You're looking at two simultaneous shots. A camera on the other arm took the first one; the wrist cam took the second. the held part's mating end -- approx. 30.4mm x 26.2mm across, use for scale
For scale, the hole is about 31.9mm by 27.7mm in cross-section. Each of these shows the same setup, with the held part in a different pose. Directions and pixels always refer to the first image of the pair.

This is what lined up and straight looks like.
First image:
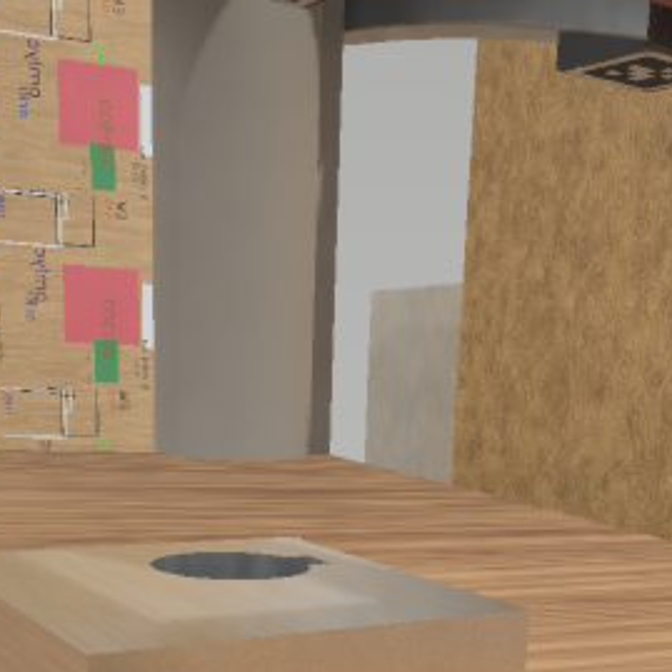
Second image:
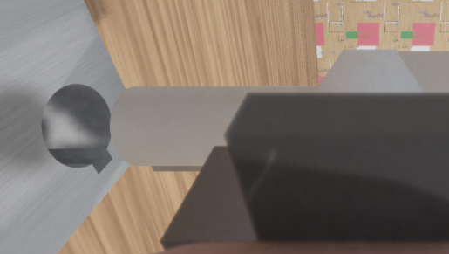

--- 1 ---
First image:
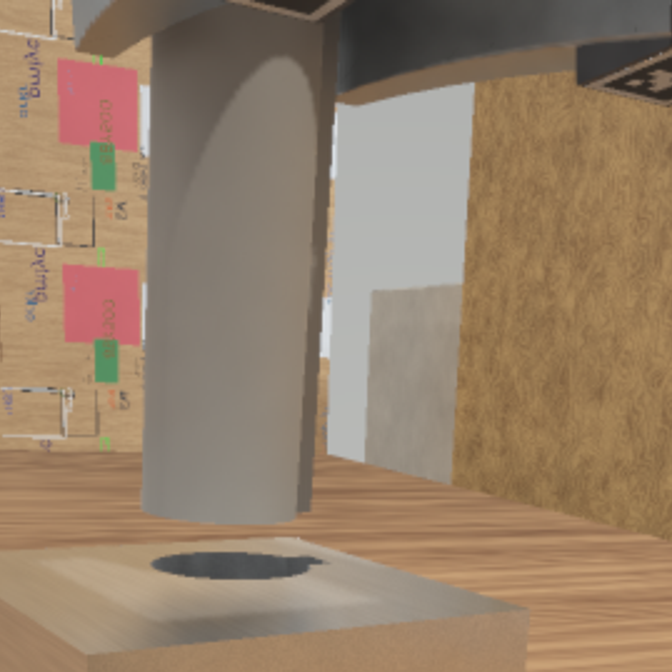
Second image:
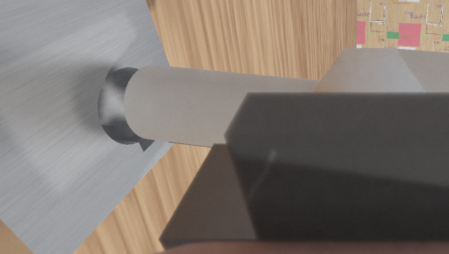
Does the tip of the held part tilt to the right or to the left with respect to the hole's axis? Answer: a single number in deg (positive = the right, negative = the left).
-2

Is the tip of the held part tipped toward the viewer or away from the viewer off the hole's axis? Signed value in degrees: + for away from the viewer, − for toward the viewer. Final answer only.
1

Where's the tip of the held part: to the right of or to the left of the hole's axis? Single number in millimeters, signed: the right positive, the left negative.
-2.1

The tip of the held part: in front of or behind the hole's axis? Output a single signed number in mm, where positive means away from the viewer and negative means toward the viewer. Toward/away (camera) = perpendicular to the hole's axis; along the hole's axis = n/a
-0.7
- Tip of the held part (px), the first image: (219, 512)
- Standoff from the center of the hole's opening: 9.2 mm

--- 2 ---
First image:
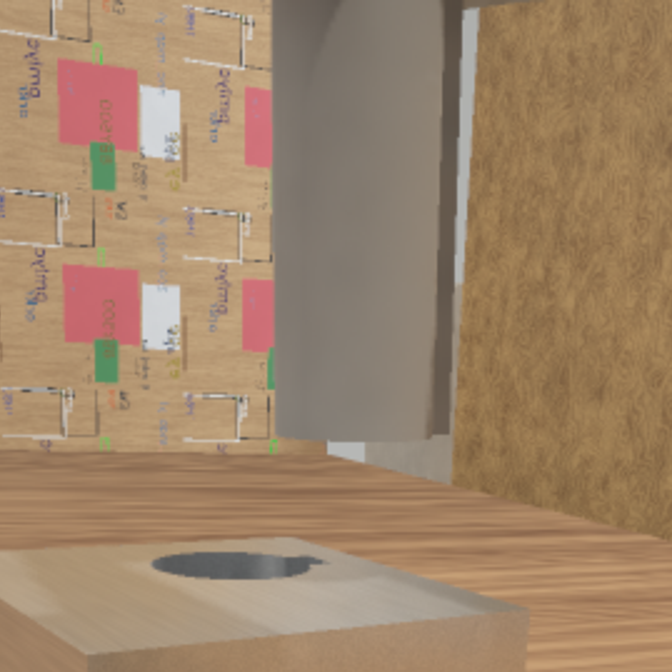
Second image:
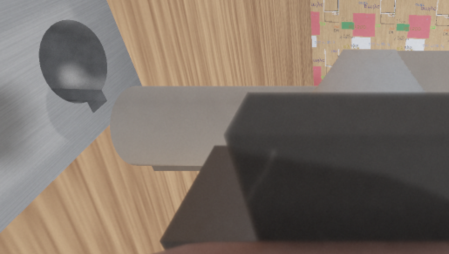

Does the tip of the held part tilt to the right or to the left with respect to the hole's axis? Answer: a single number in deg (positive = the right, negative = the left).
2

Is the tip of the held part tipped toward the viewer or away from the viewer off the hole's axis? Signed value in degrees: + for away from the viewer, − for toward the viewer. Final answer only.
1

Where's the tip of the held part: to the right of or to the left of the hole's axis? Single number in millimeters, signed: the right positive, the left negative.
20.3

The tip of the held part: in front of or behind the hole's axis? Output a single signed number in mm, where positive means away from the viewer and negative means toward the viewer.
-5.9
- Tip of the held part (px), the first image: (353, 435)
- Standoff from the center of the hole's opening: 23.5 mm

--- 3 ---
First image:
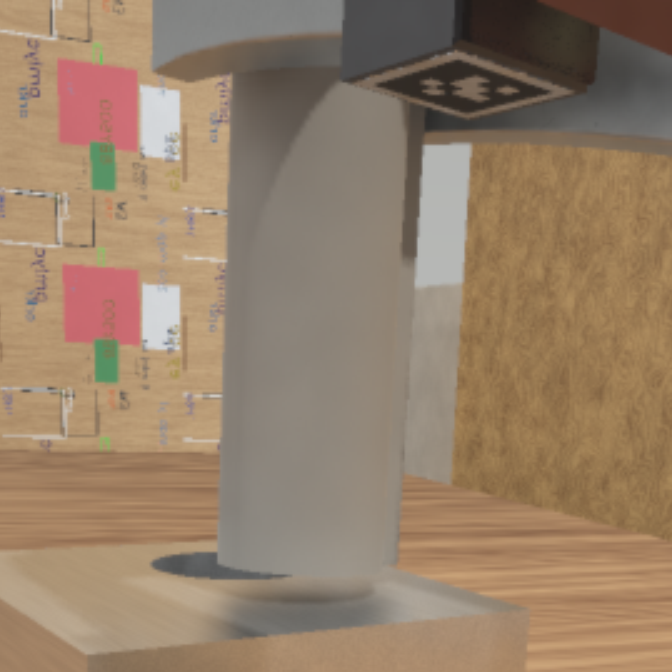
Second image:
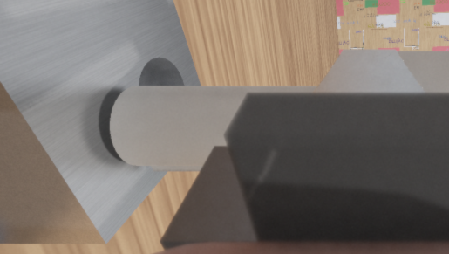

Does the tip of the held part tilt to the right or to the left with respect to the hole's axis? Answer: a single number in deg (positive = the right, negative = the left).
-1

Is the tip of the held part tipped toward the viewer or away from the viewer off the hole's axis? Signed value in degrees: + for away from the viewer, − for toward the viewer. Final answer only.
-3

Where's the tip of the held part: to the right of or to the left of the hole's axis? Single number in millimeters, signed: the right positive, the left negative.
11.4

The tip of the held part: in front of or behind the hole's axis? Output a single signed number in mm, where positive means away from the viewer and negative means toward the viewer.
-19.1
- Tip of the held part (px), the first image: (300, 565)
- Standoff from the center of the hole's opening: 3.6 mm
